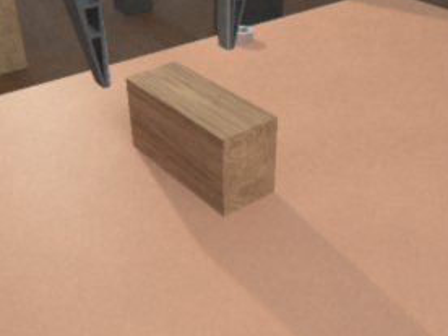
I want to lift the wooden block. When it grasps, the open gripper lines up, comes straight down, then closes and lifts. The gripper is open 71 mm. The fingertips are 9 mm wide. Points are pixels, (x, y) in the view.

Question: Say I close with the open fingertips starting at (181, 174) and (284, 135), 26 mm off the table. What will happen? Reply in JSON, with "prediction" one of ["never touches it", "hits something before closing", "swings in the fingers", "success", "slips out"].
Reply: {"prediction": "success"}
